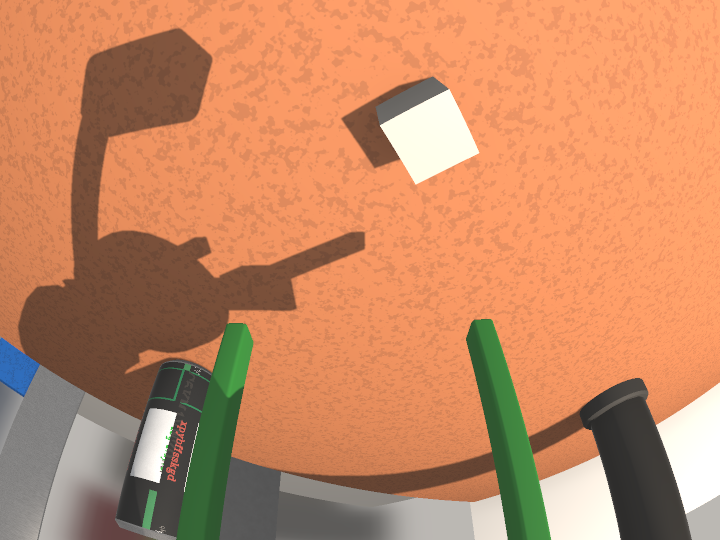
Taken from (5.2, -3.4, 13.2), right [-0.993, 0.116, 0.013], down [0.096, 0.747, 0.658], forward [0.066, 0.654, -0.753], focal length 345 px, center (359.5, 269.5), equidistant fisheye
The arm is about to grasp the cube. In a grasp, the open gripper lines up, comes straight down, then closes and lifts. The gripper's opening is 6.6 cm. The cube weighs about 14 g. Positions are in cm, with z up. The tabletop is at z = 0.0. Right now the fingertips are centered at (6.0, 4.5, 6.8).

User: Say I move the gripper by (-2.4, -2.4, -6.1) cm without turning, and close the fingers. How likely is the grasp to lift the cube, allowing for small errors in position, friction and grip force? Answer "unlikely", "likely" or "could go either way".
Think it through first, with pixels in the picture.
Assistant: Open fingertips: (326, 163) and (489, 166)
Their height above the table: 0.7 cm
Way in: clear.
The fingers overlap it by 1.8 cm from their tips.
They meet a corner or a slope.
That's too steep for friction to hold.
Answer: unlikely

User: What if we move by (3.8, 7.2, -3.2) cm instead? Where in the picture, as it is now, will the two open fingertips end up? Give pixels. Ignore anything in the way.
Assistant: (244, 371) and (366, 373)

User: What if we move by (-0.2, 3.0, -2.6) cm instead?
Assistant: (291, 327) and (450, 324)
